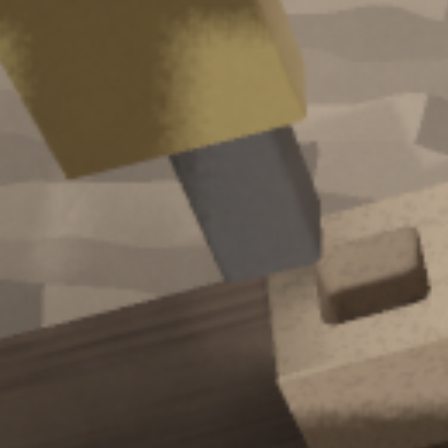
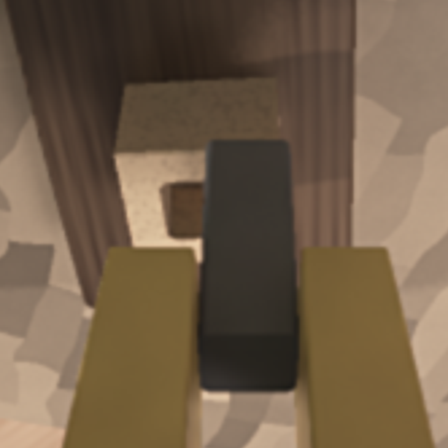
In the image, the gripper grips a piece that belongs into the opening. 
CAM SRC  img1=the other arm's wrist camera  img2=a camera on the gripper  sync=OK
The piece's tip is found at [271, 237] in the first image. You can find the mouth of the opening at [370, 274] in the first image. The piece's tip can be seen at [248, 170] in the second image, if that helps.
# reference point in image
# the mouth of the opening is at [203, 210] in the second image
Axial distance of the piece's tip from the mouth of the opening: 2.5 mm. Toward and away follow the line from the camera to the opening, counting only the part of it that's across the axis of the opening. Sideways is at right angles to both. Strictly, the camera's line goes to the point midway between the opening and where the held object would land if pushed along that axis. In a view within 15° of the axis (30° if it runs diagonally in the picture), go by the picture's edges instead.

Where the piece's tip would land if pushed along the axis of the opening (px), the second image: [248, 158]
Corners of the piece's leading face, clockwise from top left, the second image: [205, 139], [290, 139], [288, 200], [207, 200]
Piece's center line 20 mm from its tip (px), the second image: [248, 282]
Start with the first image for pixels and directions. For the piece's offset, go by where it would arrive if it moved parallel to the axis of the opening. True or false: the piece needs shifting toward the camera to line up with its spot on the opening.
True
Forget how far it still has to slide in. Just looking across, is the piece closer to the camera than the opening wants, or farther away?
farther away
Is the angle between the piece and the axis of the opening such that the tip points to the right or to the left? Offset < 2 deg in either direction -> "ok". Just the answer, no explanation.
ok
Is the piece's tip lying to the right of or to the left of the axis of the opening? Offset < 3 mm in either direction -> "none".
Left
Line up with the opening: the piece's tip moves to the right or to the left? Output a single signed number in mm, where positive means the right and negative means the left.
8.3
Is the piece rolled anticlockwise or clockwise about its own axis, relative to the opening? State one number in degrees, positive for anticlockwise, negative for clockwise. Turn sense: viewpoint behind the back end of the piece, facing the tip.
-3
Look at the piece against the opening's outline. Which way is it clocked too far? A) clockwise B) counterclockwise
A
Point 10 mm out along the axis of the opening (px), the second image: [201, 261]
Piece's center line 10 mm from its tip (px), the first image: [243, 170]
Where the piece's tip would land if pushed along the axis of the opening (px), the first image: [278, 253]
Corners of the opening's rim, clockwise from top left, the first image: [311, 251], [416, 222], [432, 299], [322, 328]
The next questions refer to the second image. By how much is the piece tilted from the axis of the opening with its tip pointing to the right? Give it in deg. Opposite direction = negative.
0
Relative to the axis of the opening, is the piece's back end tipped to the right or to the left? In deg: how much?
0 deg
